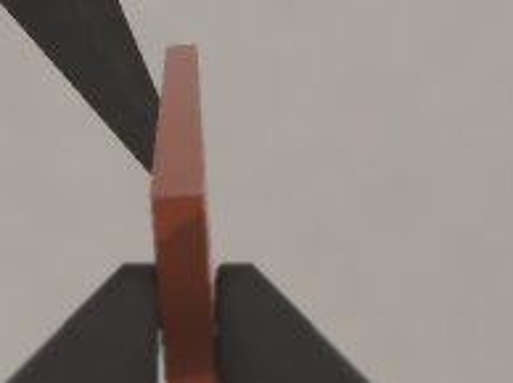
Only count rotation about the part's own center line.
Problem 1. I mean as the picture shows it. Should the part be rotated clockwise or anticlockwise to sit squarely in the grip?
clockwise
